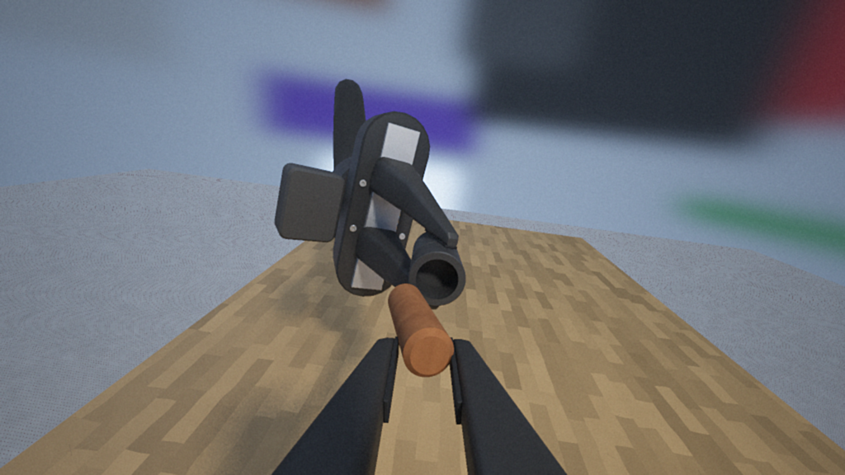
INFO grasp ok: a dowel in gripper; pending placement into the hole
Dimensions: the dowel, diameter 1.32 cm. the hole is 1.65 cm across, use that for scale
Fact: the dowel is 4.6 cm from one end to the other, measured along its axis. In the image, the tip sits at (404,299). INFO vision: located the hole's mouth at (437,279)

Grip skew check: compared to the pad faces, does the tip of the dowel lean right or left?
Left
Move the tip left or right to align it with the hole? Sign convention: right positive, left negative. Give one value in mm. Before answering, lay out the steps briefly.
Tip at (404,299), hole at (437,279)
Gap along the axis ≈ 1.7 mm
Pushed straight in, it lands at (404,297)
Its miss has a component of 31.4 px left
Scale that way ≈ 2.57 px/mm
Offset = 31.4 / 2.57 = 12.2 mm
So: 12.2
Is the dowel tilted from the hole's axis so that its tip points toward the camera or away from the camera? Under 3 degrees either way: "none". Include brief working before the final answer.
Tip at (404,299)
30 mm back along its center line: (418,330)
If it were straight, that would be at (397,341)
The difference has a component of 10.4 px toward the camera
At about 3.08 px/mm, that's 10.4 / 3.08 = 3.4 mm
Its tail end leans asin(3.4 / 30) = 7° that way, so its tip points away from the camera
So: Away
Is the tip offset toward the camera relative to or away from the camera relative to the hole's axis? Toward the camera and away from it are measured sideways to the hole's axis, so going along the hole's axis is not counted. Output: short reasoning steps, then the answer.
Tip at (404,299), hole at (437,279)
Gap along the axis ≈ 1.7 mm
Pushed straight in, it lands at (404,297)
Its miss has a component of 19.5 px away from the camera
Scale that way ≈ 2.41 px/mm
Offset = 19.5 / 2.41 = 8.1 mm
So: Away
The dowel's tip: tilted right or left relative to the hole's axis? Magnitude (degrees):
Left, 12 degrees
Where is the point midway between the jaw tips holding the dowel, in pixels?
(423,345)
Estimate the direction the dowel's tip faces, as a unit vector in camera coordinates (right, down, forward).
[-0.20, -0.11, 0.97]
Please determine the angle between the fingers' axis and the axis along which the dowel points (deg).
13 degrees
